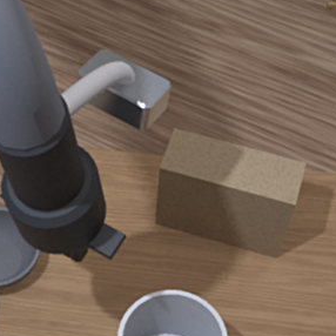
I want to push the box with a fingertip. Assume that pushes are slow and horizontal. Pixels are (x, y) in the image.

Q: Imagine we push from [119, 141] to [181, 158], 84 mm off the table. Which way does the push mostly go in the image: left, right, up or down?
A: right

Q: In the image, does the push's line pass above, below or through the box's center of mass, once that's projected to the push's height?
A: Through it

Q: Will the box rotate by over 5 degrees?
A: No.
